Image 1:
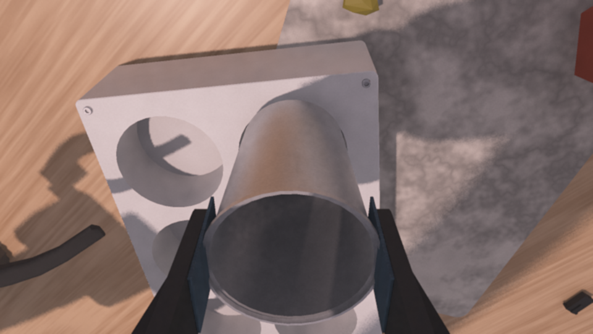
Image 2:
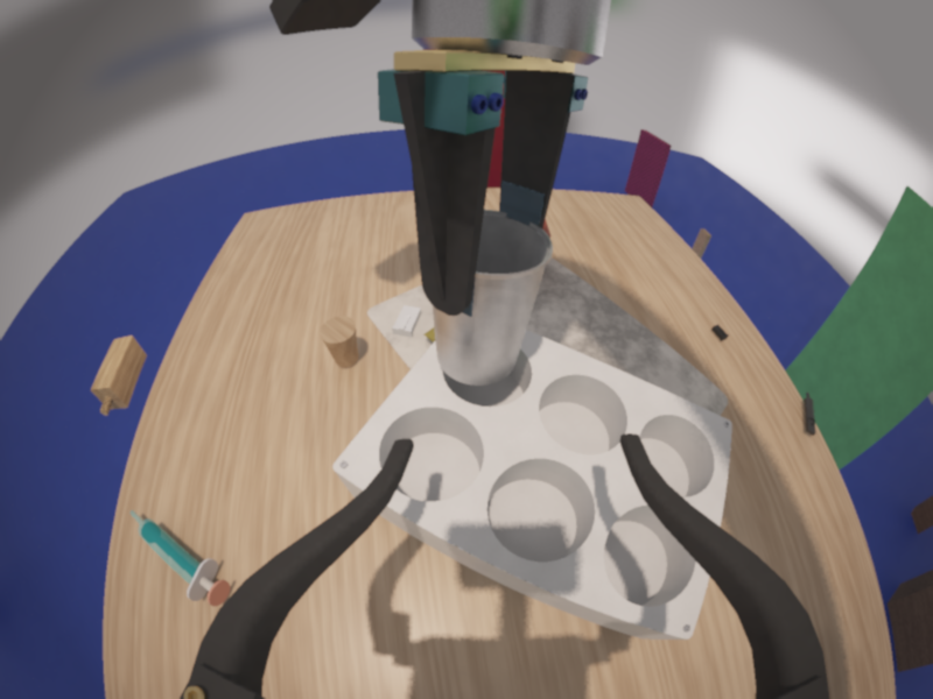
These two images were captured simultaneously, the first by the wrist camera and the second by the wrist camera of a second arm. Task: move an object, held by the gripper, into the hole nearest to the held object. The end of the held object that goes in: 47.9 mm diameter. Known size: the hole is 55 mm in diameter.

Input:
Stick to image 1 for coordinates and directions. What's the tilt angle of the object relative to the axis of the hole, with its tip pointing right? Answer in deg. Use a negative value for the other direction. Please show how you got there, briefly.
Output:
Tip at (293, 146)
50 mm back along its center line: (292, 210)
If it were straight, that would be at (289, 210)
The difference has a component of 2.9 px right
At about 2.62 px/mm, that's 2.9 / 2.62 = 1.1 mm
Its tail end leans asin(1.1 / 50) = 1° that way, so its tip points left
Final answer: -1

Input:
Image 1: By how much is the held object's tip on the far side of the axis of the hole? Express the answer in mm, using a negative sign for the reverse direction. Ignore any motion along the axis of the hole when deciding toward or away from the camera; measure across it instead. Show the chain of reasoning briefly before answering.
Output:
Image 1: tip at (293, 146), hole at (292, 154)
Image 2: tip at (476, 353), hole at (487, 368)
Let g be the gap along the axis, d the offset away from image 1's camera, and s the offset to the right in image 1
s ≈ -0.1 mm
In image 1 it looks -3.8 mm out along the axis: 0.5 g + 0.86 d = -3.8
In image 2 it looks 8.1 mm out along the axis: 0.62 g - 0.4 d + 0.67 s = 8.1
Solving: g = 7.5 mm, d = -8.8 mm
Final answer: -8.8
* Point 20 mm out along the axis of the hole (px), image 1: (291, 175)
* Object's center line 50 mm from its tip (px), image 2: (483, 287)
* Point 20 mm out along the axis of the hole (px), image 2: (490, 346)
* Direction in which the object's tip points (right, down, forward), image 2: [-0.05, 0.67, 0.74]
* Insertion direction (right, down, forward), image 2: [-0.04, 0.66, 0.75]
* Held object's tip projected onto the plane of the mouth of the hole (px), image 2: (476, 361)
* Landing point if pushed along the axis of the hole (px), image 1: (293, 138)
